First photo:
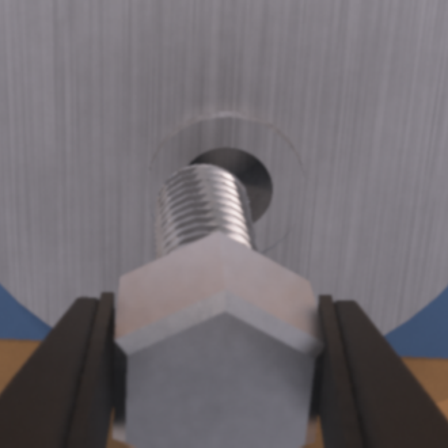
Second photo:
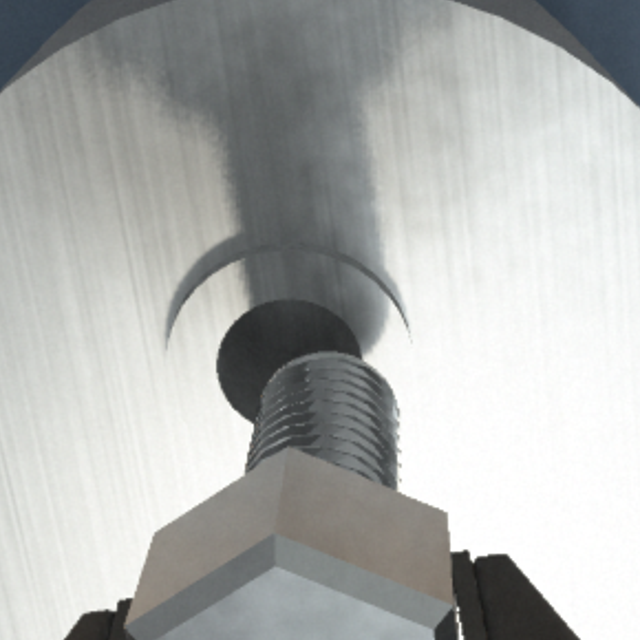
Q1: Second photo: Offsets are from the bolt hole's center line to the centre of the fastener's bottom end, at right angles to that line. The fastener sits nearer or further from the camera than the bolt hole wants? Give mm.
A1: Further, 1 mm.
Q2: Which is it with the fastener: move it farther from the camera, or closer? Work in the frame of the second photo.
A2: Move it closer to the camera, 1 mm.
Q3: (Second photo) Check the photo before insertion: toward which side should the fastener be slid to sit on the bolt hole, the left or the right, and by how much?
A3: The left, 4 mm
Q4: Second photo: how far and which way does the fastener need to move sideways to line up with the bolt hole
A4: 4 mm left
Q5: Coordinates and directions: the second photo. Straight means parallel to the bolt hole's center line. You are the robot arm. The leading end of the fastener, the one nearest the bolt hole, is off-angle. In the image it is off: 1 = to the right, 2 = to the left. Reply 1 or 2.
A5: 1
